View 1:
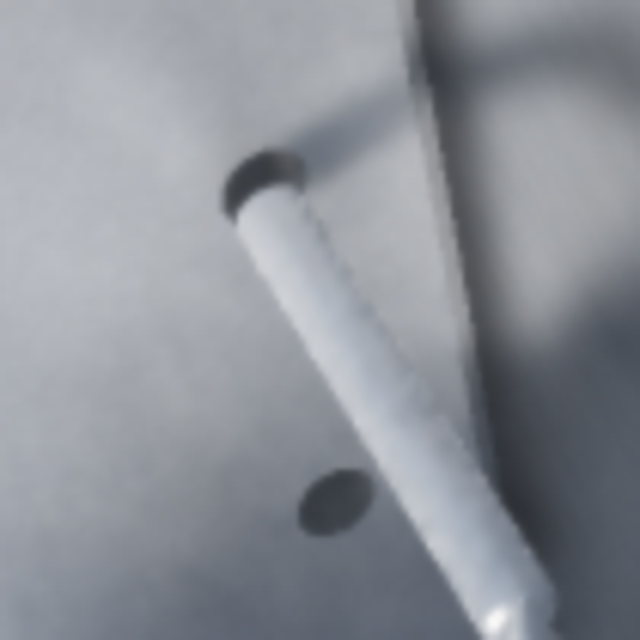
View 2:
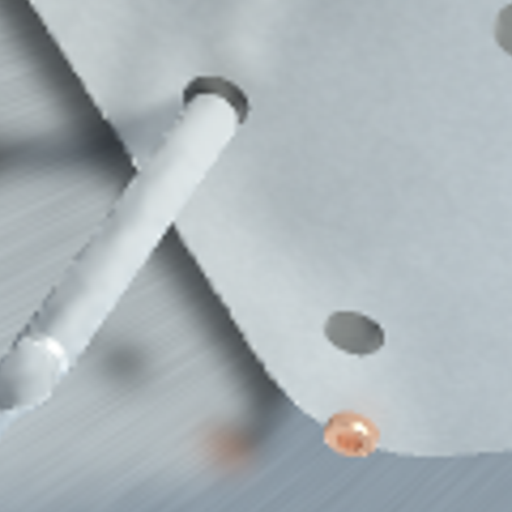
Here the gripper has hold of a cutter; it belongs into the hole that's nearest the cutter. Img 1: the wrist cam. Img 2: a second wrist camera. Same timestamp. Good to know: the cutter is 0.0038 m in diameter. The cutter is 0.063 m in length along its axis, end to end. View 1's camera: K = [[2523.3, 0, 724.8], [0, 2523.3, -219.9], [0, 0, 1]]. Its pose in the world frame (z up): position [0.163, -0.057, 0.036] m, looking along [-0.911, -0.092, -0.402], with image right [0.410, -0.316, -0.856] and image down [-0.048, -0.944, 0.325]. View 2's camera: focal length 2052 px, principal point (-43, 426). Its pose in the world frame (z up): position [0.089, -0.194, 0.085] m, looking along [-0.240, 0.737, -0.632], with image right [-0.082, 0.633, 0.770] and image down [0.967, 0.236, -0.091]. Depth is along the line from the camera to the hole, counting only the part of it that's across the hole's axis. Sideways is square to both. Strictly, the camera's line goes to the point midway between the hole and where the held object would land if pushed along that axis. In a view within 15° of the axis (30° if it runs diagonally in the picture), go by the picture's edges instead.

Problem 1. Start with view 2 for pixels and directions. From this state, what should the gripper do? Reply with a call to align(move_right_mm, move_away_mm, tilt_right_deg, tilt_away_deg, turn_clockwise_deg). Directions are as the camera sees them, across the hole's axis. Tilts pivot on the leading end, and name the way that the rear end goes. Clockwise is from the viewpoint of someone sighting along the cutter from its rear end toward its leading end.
align(-0.2, 0.4, 7, 6, 0)

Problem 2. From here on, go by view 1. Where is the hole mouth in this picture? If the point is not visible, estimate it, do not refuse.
(264, 188)

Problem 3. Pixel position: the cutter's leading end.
(267, 209)

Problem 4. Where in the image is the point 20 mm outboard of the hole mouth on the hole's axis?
(425, 417)

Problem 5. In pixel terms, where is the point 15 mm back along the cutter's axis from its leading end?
(394, 411)

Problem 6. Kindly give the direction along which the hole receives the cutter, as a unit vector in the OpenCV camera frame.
[-0.51, -0.41, 0.76]

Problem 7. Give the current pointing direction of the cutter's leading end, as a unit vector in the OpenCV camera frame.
[-0.52, -0.53, 0.66]

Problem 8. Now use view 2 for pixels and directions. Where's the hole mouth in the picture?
(215, 102)

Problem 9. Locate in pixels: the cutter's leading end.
(214, 114)

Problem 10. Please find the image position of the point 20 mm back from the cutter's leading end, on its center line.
(95, 280)

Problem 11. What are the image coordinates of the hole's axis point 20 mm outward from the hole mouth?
(121, 303)

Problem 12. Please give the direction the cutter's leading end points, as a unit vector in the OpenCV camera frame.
[0.46, -0.62, 0.63]

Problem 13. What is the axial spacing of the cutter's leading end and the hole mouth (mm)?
2

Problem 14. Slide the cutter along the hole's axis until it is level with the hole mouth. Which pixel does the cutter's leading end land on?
(220, 100)

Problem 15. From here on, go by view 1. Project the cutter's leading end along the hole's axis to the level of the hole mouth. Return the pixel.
(257, 193)

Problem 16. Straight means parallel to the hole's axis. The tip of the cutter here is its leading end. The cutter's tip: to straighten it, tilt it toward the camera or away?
Away, by 9°.
